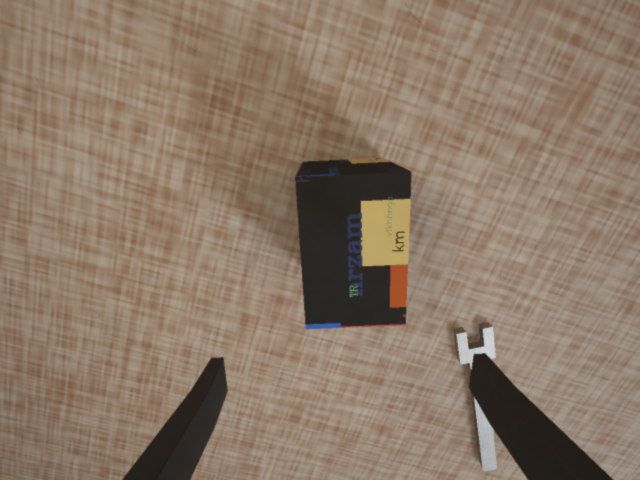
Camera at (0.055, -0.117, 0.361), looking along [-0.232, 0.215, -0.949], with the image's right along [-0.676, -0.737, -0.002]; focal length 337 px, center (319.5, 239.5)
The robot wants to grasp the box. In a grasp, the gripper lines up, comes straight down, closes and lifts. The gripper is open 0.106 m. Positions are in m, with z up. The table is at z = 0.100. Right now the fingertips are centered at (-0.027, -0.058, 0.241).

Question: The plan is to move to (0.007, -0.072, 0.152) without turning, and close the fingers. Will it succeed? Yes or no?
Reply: Yes

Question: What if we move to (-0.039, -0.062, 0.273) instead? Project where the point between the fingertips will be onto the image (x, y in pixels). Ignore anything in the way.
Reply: (385, 449)

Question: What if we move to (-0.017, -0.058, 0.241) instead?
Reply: (332, 358)

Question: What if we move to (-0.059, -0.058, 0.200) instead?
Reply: (379, 356)

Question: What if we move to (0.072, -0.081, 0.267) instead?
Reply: (183, 172)
